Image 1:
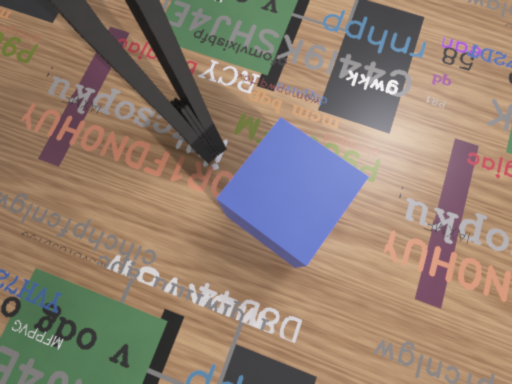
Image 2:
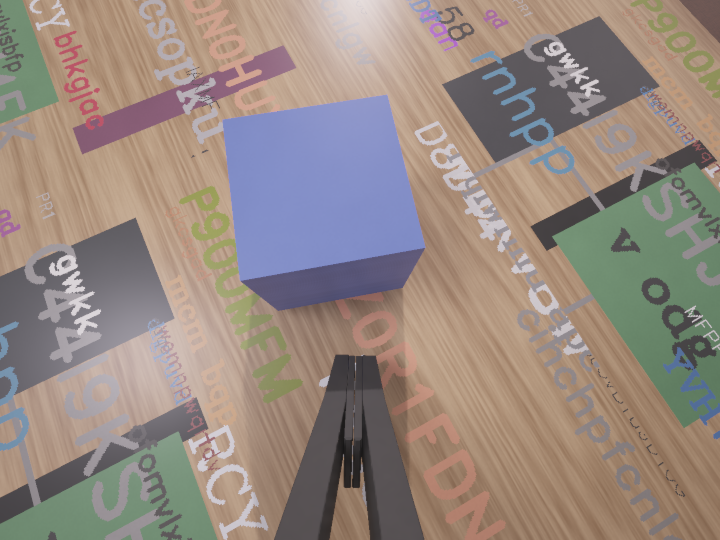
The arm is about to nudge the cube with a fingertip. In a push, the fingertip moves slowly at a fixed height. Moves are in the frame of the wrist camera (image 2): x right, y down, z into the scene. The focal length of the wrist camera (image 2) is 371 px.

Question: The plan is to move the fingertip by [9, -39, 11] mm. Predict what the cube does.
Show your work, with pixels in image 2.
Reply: The push goes from [355, 377] to [379, 265].
In image 2, it goes mostly up.
The center of mass is at [325, 216]. Projected to the push's height, it's at [328, 232].
The push's line passes right of the center of mass.
Pushing up, right of the center of mass, turns it counterclockwise.
Answer: It slides, and turns counterclockwise by about 20° (seen from above).

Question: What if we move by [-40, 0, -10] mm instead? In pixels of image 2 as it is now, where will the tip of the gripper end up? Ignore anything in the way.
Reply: [232, 385]

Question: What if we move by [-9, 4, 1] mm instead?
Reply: [330, 386]
